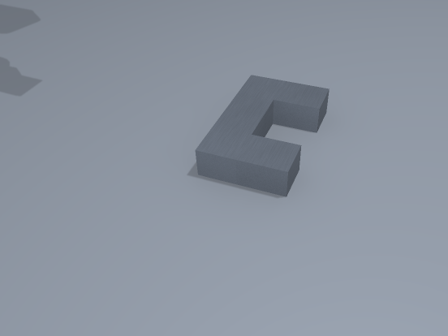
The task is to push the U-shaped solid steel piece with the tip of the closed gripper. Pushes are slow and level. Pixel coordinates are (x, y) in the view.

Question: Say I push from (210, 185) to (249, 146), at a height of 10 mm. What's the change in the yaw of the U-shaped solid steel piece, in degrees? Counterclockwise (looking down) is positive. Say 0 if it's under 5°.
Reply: 0
